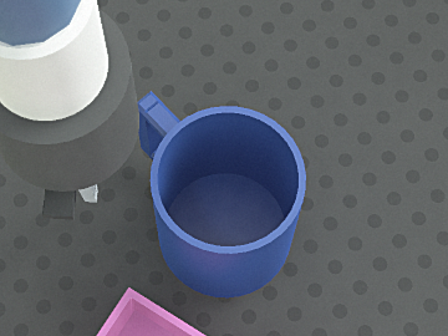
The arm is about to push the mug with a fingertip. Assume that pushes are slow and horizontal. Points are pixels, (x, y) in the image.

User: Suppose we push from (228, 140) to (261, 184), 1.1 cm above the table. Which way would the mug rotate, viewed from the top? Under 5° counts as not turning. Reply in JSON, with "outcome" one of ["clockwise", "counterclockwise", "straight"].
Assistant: {"outcome": "clockwise"}
